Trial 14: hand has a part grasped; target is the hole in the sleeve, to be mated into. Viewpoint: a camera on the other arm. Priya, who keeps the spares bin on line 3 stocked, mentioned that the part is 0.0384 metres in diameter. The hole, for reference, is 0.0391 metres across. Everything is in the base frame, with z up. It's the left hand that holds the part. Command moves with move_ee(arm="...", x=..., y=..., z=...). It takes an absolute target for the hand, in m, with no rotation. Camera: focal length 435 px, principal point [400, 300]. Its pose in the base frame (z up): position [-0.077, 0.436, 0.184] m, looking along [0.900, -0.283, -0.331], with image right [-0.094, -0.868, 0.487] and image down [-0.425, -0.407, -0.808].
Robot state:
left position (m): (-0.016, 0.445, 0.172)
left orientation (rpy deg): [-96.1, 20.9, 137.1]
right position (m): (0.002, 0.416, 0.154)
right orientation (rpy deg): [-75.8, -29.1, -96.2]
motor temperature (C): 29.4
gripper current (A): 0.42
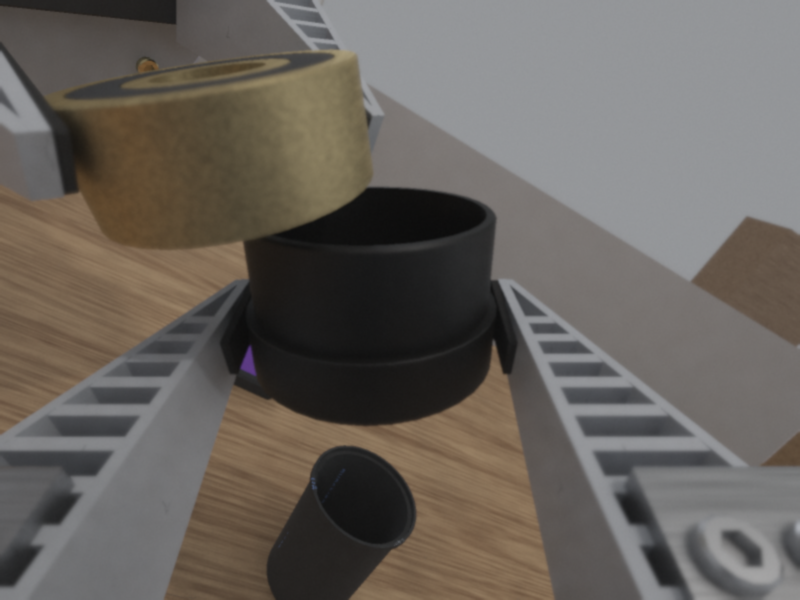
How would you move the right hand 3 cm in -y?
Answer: move_ee(arm="right", x=0.002, y=0.386, z=0.154)
